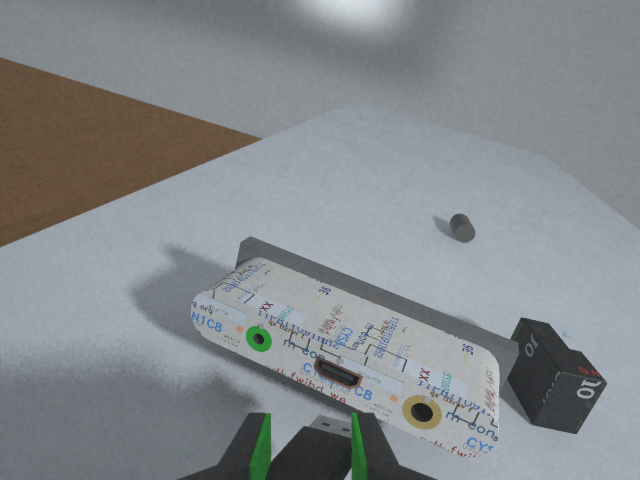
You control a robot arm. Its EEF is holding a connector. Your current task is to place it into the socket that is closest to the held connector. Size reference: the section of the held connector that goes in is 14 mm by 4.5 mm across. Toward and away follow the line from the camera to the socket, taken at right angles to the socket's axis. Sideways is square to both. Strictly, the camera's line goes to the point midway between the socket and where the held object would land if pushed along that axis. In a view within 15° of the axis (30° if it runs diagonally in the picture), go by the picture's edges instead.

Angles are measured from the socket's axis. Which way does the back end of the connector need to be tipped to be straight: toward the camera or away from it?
The back end needs to be tipped away from the camera.

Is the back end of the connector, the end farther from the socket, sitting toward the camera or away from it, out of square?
Toward the camera

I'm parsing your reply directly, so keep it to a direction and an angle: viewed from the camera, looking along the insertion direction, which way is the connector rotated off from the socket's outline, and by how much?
counterclockwise 17°

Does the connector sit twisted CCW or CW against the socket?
It sits twisted 17° CCW.

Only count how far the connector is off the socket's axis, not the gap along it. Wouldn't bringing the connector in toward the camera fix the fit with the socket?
Yes

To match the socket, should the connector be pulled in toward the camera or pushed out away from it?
Pulled in

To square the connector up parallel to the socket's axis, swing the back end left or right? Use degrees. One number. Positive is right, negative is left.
7

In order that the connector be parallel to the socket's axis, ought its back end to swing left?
No
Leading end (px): (341, 427)
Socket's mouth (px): (336, 374)
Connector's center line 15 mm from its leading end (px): (320, 455)
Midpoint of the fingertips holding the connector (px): (311, 452)
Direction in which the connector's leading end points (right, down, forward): [0.41, -0.15, 0.90]
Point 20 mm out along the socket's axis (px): (316, 410)

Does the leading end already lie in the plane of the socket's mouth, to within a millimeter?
No
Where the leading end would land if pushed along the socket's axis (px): (359, 389)
